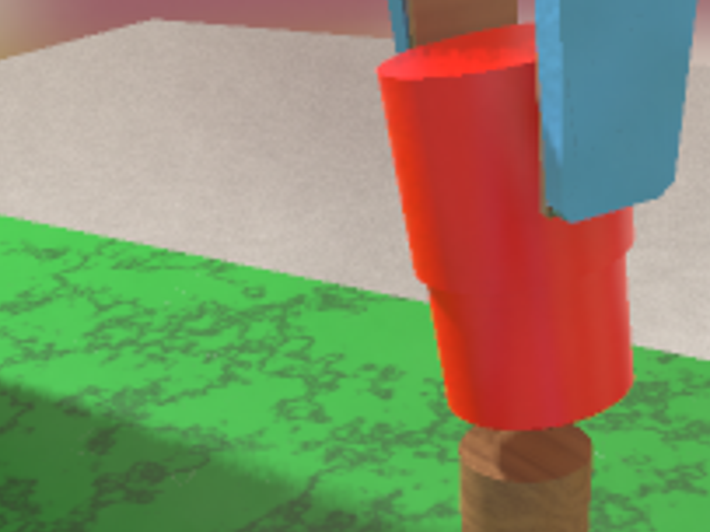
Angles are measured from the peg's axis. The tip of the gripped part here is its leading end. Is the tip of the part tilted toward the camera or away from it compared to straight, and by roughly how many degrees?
Toward the camera, 2°
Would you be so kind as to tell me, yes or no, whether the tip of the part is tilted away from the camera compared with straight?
No
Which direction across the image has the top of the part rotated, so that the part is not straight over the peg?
Left
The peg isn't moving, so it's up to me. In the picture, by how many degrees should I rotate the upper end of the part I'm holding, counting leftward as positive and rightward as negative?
-8°
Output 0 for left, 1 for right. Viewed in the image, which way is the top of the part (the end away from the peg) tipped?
0
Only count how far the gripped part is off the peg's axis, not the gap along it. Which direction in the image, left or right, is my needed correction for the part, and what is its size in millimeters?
Left, 1.8 mm
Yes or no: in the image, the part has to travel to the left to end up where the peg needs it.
Yes
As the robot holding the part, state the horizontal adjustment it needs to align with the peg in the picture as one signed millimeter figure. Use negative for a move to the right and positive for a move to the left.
+1.8 mm
